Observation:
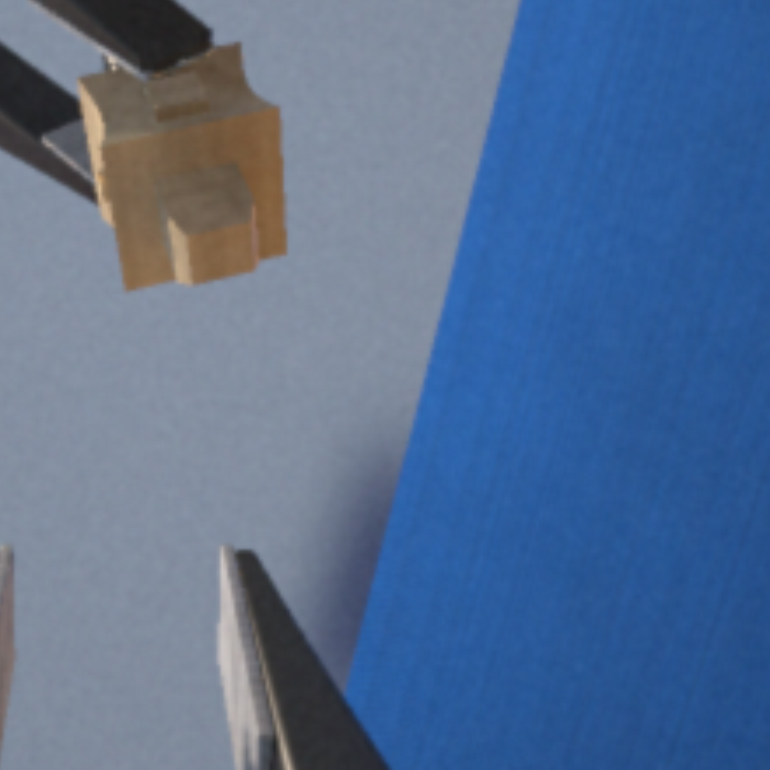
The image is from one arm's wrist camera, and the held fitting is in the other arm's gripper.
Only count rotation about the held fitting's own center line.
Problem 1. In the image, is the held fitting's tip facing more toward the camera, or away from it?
Toward
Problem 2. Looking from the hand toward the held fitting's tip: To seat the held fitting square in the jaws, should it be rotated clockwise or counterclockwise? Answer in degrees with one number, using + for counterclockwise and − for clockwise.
5
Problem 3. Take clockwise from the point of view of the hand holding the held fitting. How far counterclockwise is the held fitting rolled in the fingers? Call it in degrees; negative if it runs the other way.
-5
